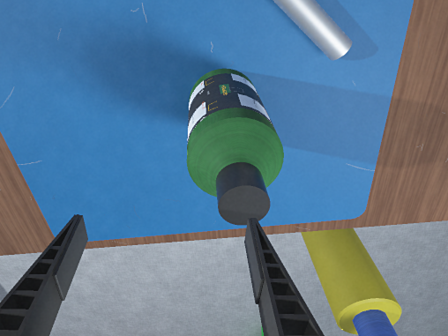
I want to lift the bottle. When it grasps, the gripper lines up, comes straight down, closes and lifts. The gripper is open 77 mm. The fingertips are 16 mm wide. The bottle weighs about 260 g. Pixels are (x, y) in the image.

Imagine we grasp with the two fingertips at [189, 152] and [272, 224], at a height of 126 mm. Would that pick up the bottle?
Yes.
